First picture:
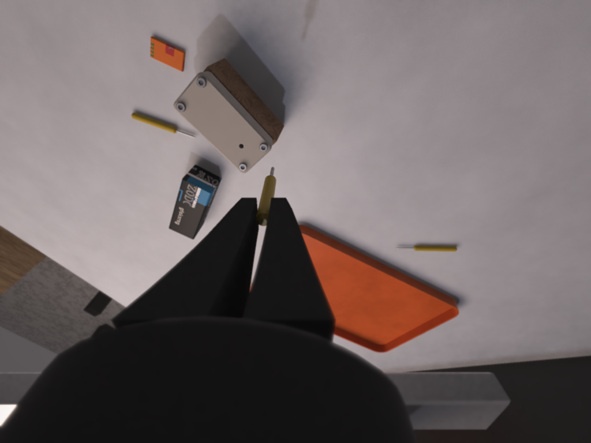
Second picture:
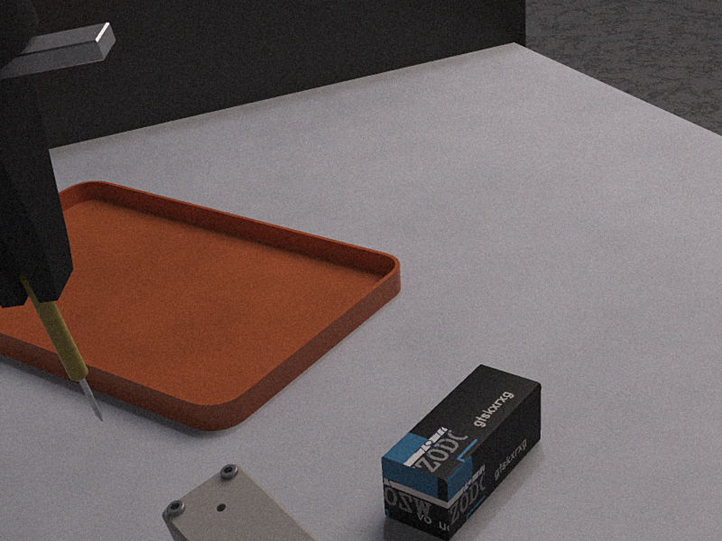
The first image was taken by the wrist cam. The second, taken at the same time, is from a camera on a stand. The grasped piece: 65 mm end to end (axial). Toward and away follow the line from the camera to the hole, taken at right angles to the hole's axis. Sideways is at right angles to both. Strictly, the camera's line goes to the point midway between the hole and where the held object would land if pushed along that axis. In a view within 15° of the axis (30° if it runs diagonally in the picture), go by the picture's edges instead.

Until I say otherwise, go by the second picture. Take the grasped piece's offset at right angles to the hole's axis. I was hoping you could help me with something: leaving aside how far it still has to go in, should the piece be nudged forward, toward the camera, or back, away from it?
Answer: forward

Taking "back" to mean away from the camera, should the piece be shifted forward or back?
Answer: forward

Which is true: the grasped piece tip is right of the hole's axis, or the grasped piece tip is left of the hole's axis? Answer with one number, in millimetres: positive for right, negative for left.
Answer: -23.4
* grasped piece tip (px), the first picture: [273, 166]
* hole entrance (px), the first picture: [241, 146]
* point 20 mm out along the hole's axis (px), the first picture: [236, 154]
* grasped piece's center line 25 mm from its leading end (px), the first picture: [270, 183]
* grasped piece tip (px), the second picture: [102, 421]
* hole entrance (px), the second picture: [220, 507]
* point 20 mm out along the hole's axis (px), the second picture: [203, 468]
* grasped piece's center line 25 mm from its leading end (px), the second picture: [75, 366]
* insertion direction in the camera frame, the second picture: [0.24, 0.79, 0.57]
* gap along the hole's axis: 47.5 mm
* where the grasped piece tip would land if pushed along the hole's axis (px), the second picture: [150, 515]
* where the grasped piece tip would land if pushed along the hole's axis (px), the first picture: [276, 145]

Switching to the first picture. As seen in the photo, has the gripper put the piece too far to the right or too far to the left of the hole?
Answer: It has put it too far to the right.

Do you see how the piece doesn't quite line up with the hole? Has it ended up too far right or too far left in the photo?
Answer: It's ended up too far right.
